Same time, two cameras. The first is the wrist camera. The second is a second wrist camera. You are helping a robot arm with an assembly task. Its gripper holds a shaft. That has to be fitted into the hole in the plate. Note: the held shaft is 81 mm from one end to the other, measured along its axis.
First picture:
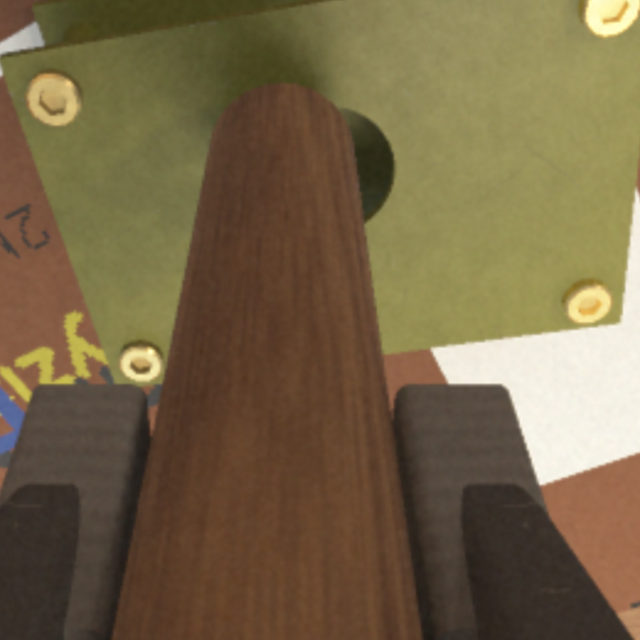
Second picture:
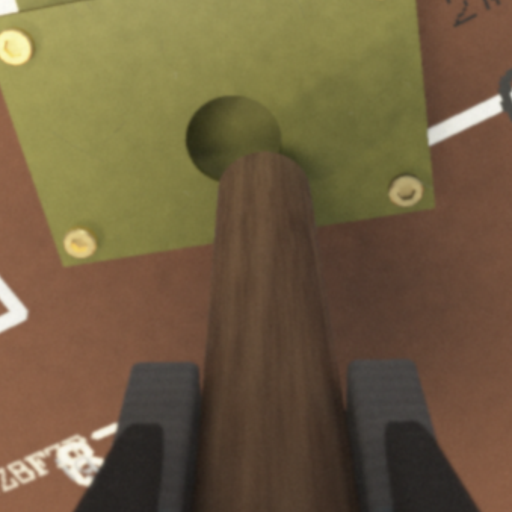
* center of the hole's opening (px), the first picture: (324, 174)
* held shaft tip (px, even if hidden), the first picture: (281, 150)
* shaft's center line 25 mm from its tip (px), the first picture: (278, 250)
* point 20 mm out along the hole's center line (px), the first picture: (332, 254)
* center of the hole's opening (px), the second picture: (233, 141)
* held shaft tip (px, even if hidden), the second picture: (263, 189)
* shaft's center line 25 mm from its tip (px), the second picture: (266, 269)
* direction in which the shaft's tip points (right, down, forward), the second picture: [-0.02, -0.45, 0.89]
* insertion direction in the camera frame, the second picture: [0.00, -0.41, 0.91]
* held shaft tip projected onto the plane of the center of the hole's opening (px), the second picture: (263, 172)
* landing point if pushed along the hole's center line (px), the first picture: (281, 125)
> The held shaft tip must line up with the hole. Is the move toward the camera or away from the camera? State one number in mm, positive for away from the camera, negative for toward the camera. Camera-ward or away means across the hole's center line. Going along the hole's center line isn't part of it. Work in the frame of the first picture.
+7
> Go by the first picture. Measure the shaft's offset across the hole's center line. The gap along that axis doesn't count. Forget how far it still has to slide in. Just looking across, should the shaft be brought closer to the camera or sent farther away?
farther away
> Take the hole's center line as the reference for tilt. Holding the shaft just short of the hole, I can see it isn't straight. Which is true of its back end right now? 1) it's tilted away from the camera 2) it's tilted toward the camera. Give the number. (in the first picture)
2
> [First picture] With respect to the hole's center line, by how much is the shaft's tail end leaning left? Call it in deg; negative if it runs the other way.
+1
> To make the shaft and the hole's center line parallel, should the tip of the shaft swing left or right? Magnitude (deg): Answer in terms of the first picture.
1° left
